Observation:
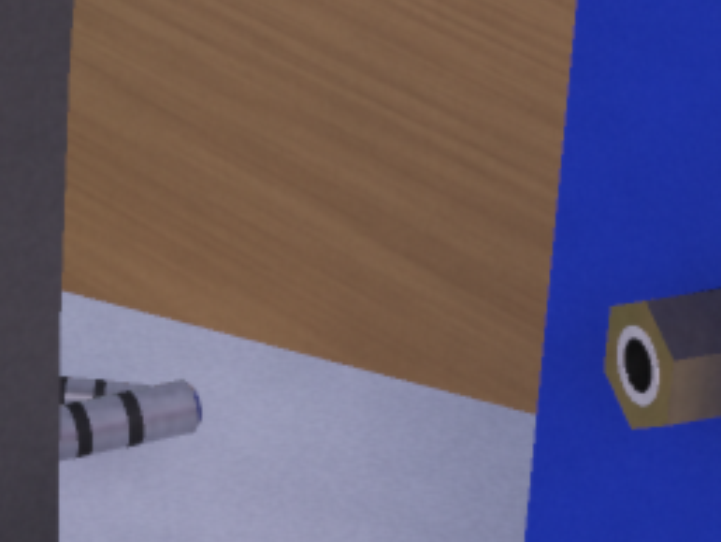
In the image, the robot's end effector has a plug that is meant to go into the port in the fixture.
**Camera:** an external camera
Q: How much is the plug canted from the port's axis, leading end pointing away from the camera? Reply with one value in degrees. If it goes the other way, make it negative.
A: -4
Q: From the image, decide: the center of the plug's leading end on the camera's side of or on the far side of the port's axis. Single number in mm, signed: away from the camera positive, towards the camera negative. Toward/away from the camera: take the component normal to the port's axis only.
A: -1.4
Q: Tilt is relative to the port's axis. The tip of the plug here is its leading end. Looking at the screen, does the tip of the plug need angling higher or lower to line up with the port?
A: Lower
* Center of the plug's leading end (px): (194, 404)
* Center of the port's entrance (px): (638, 365)
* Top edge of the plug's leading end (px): (190, 386)
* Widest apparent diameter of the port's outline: 57 px
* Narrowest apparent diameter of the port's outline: 27 px
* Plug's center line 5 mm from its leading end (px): (122, 420)
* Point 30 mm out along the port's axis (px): (233, 432)
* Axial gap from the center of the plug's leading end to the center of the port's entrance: 32.9 mm
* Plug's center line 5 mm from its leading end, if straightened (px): (123, 416)
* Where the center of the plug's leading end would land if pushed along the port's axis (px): (642, 332)
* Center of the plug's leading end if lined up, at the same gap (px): (192, 439)
